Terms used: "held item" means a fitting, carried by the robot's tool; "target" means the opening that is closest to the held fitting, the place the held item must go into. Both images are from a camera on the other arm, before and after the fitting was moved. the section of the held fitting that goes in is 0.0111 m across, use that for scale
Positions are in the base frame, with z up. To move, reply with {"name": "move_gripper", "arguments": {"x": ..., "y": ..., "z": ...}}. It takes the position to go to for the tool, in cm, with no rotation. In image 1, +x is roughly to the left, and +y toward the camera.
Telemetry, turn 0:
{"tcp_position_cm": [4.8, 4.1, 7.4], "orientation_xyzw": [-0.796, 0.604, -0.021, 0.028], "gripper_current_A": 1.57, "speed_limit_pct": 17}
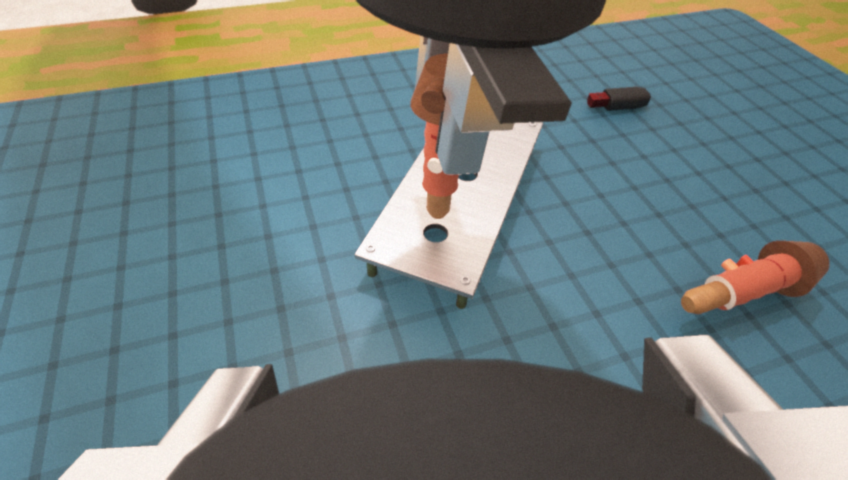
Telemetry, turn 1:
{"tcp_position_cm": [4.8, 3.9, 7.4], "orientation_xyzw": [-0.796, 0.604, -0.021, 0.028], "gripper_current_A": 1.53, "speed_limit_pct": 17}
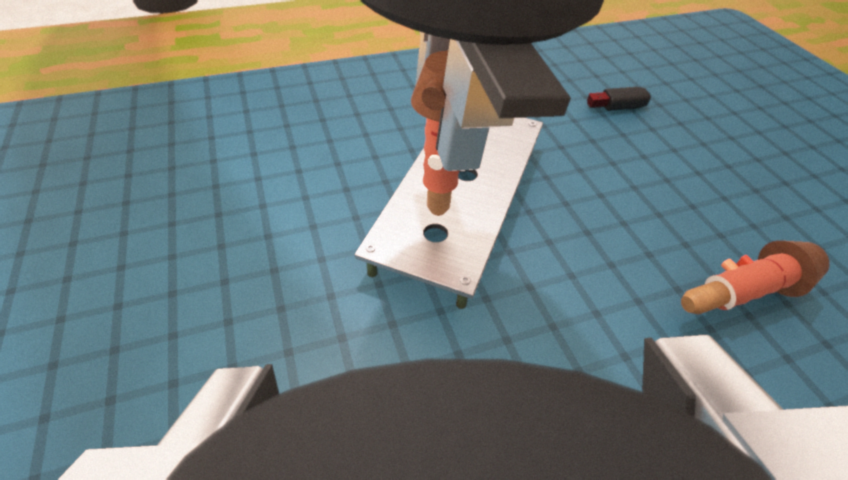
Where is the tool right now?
[4.8, 3.9, 7.4]
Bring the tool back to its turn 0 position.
{"name": "move_gripper", "arguments": {"x": 4.8, "y": 4.1, "z": 7.4}}
